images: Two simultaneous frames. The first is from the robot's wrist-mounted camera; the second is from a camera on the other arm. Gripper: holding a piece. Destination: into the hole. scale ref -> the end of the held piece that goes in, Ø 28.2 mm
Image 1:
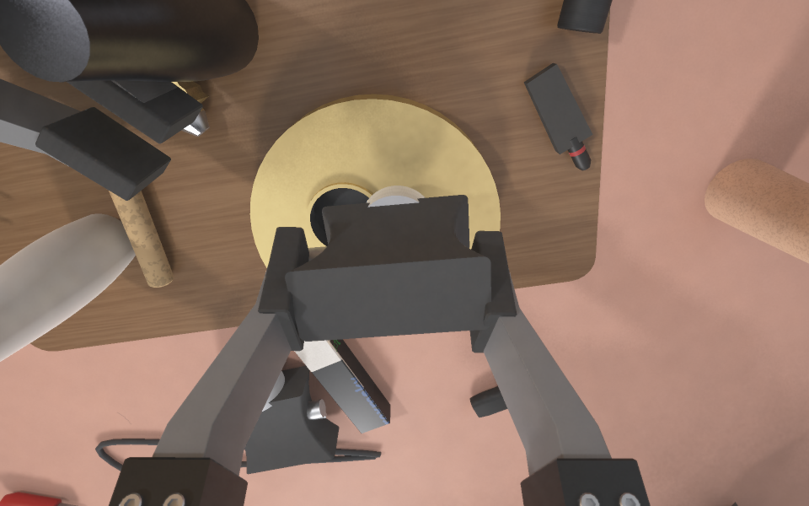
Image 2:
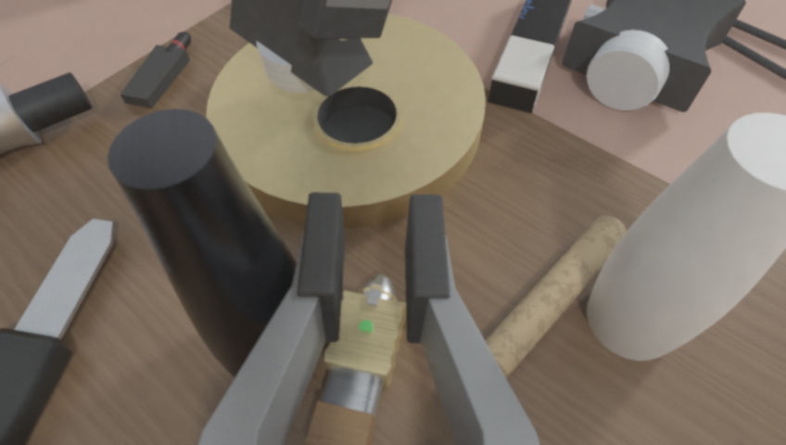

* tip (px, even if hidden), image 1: [397, 219]
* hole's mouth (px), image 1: [345, 221]
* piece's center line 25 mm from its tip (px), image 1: [395, 246]
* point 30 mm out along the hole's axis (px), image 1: [335, 255]
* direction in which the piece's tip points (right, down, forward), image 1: [0.02, -0.44, 0.90]
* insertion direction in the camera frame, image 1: [-0.01, -0.47, 0.88]
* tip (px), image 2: [303, 66]
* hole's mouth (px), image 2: [357, 113]
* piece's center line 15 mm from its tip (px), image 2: [296, 32]
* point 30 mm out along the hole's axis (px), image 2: [350, 46]
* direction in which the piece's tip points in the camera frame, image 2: [0.03, 0.52, 0.86]
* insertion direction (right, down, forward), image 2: [0.02, 0.55, 0.83]
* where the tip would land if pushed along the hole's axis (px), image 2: [308, 90]
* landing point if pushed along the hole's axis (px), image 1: [398, 208]
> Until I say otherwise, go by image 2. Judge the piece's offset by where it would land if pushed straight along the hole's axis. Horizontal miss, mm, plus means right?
-17 mm
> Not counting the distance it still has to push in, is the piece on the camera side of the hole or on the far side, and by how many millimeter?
On the far side, 16 mm.
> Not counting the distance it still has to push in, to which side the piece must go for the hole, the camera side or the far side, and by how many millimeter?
To the camera side, 16 mm.
